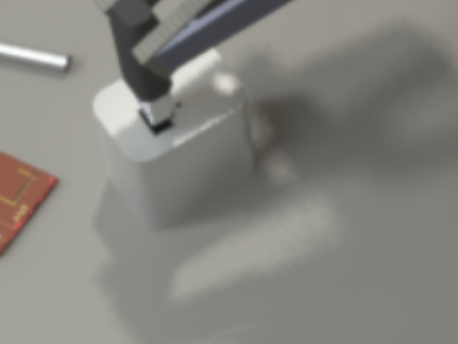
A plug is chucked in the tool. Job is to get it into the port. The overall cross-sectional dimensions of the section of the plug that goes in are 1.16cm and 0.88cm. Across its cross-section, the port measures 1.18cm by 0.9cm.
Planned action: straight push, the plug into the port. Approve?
Yes. It's lined up and straight, so guide it straight in.
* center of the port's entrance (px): [155, 118]
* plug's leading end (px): [153, 108]
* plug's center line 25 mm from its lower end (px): [143, 62]
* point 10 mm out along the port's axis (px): [151, 100]
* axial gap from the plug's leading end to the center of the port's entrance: 5.6 mm
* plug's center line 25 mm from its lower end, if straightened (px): [144, 62]
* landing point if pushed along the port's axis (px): [155, 118]
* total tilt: 1 degree
